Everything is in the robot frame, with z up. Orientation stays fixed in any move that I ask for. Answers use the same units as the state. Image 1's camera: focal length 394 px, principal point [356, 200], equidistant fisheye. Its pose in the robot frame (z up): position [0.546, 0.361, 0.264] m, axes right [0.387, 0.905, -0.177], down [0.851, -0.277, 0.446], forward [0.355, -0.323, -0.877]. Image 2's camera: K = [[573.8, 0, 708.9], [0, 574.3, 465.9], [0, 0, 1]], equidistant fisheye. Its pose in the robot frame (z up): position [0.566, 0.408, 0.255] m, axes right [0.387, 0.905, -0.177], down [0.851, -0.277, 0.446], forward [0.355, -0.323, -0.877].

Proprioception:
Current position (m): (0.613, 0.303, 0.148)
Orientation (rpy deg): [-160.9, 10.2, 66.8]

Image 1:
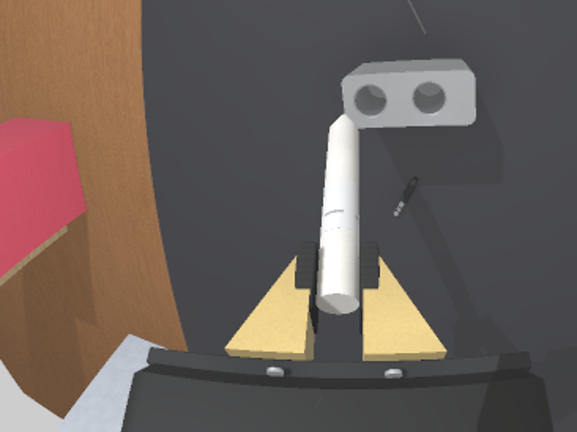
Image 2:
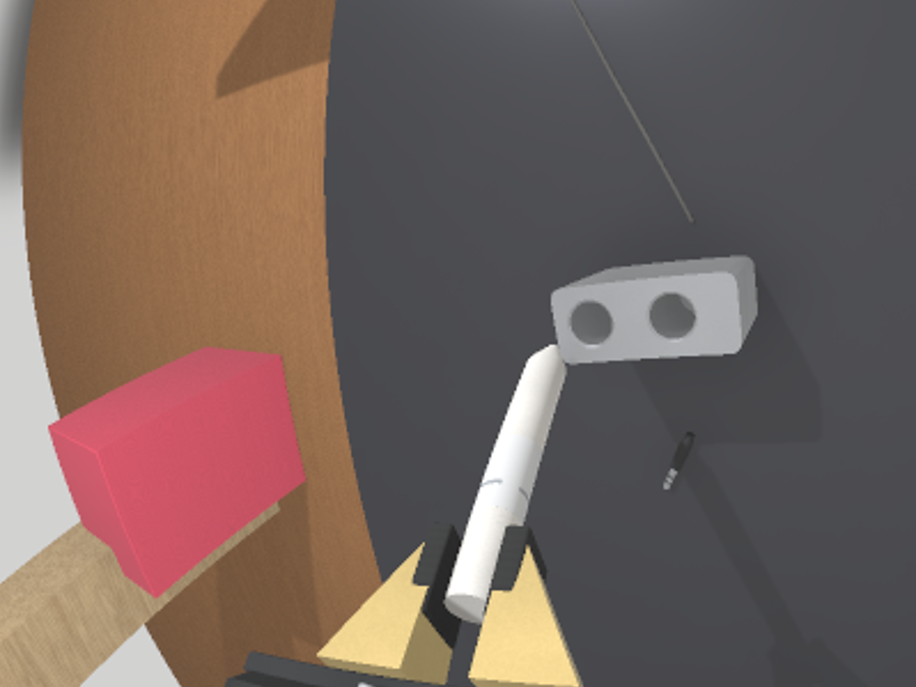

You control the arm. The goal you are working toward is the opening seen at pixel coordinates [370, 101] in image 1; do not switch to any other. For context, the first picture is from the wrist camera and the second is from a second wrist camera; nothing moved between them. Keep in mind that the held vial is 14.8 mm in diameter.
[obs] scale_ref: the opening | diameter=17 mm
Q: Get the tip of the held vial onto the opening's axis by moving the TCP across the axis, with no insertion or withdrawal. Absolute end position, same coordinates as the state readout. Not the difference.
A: (0.611, 0.318, 0.148)

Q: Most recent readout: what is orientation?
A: [-160.9, 10.2, 66.8]
